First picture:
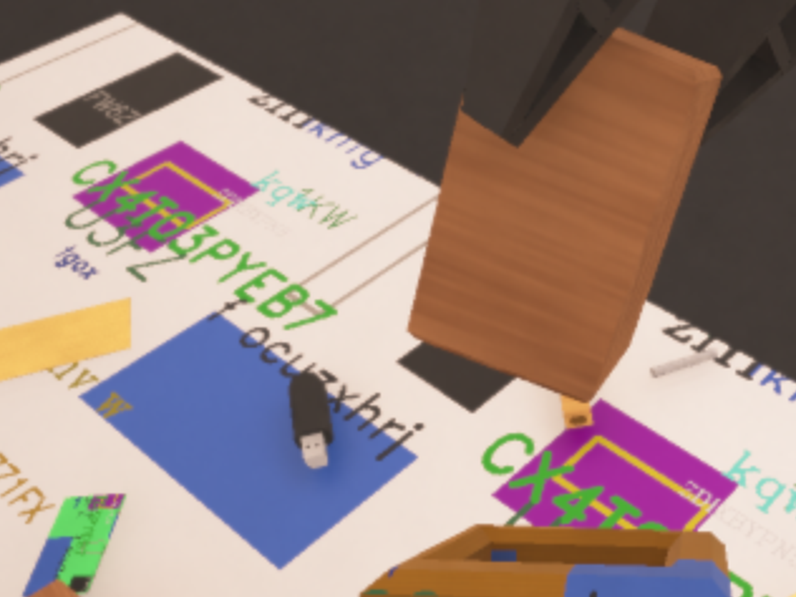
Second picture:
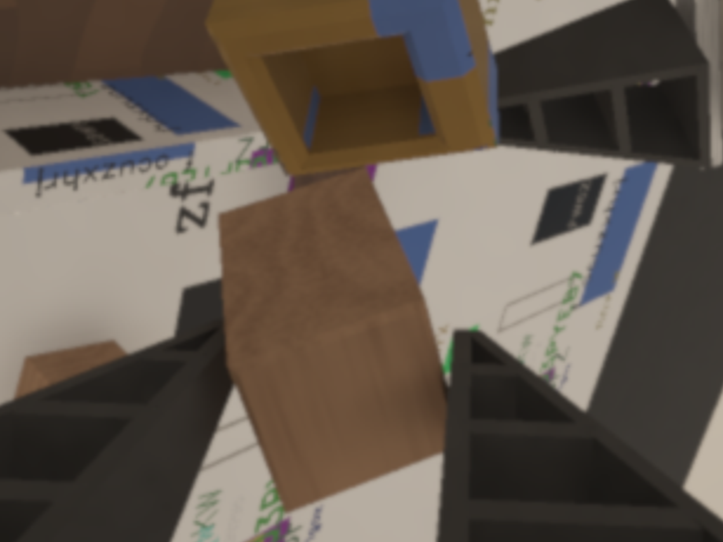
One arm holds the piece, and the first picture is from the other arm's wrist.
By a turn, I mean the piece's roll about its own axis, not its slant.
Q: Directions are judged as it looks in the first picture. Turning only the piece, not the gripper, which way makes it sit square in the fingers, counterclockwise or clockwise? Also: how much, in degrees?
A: Clockwise, 14.2 degrees
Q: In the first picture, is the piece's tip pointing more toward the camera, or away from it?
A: Away
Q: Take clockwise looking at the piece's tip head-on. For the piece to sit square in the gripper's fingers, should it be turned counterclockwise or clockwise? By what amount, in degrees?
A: Counterclockwise, 14.2 degrees
